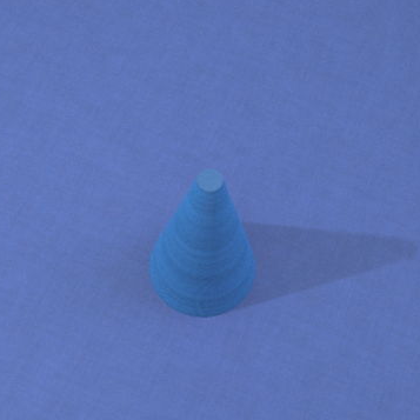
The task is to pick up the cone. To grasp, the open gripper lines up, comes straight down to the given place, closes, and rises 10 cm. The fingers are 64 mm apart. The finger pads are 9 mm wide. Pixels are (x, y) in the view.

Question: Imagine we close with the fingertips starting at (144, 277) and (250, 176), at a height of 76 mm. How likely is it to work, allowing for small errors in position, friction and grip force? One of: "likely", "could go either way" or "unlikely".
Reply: likely
